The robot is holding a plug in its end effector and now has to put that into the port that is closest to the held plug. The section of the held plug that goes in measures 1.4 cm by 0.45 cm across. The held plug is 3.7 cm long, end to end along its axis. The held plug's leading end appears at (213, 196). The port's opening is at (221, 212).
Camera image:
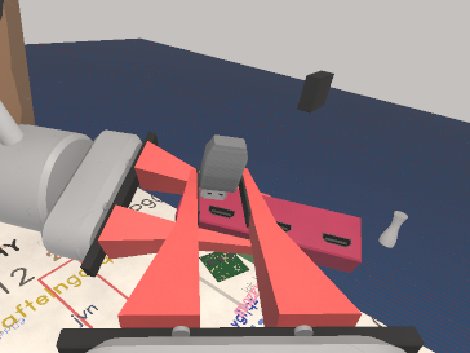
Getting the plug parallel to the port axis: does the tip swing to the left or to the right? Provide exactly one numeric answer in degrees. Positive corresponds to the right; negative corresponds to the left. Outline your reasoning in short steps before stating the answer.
Tip at (213, 196)
30 mm back along its center line: (226, 153)
If it were straight, that would be at (216, 160)
The difference has a component of 8.8 px to the right
At about 2.12 px/mm, that's 8.8 / 2.12 = 4.2 mm
Its tail end leans asin(4.2 / 30) = 8° that way, so its tip points to the left
=> +8
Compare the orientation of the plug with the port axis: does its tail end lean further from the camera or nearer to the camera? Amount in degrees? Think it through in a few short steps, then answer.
If it were straight, the plug would be seen about 34° from end-on
It's seen about 47° from end-on
Its tail end leans 47 - 34 = 13° further from the camera, so its tip points nearer to the camera
=> Further, 13°
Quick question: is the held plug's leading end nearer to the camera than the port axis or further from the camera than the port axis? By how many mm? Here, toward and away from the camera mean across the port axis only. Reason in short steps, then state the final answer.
Tip at (213, 196), port at (221, 212)
Gap along the axis ≈ 12.6 mm
Pushed straight in, it lands at (211, 208)
Its miss has a component of 1.9 px further from the camera
Scale that way ≈ 1.51 px/mm
Offset = 1.9 / 1.51 = 1.3 mm
=> Further, 1.3 mm
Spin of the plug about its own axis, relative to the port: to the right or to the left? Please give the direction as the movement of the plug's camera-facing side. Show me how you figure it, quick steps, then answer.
Across its tip, its midline runs from (200, 195) to (225, 197)
Matched to the port, that would run from (200, 192) to (225, 200)
So it's rolled about 16° to the right
=> Right
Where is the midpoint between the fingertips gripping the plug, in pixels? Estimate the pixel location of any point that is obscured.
(218, 174)
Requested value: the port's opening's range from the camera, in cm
19.0 cm
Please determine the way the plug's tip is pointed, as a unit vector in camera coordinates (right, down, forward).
[-0.18, 0.73, 0.66]
